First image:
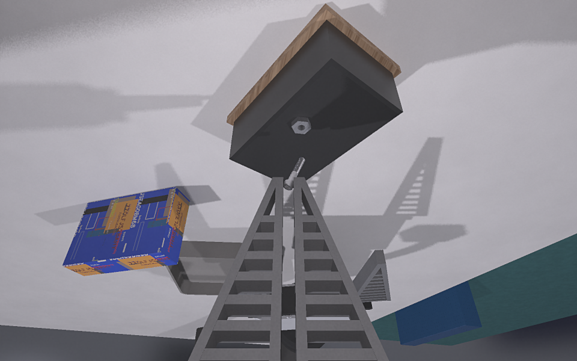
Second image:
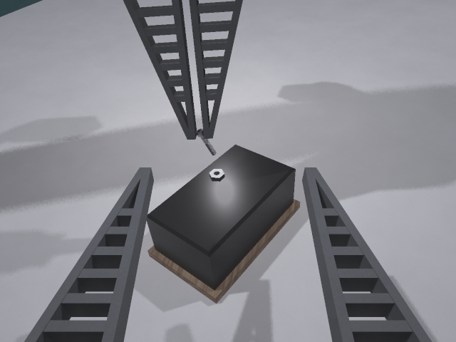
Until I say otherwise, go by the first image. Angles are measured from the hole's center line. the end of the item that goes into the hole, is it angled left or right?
right

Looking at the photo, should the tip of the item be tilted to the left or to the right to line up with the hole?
To the left.

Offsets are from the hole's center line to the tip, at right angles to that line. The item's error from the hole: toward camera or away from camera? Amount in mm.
Away from camera, 3.3 mm.

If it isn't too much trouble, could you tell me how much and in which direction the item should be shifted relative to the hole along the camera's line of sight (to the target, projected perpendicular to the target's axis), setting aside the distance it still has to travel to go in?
3.3 mm toward the camera
